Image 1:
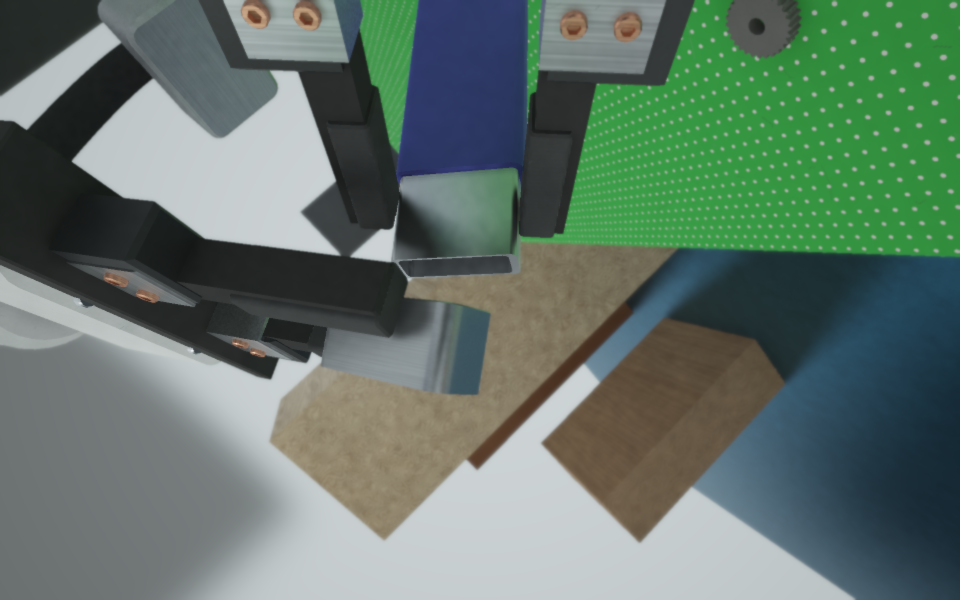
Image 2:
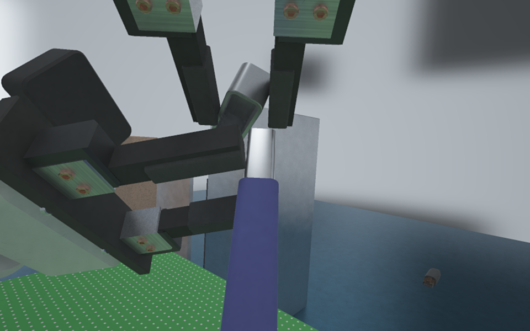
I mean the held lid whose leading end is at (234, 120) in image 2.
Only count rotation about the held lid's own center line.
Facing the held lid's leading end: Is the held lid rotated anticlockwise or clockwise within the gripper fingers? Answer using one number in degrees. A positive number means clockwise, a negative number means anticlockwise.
21
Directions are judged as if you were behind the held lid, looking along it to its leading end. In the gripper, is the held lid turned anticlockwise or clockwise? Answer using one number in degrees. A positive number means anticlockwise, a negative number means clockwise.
21
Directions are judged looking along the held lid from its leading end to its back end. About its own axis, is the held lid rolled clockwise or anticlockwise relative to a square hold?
Clockwise
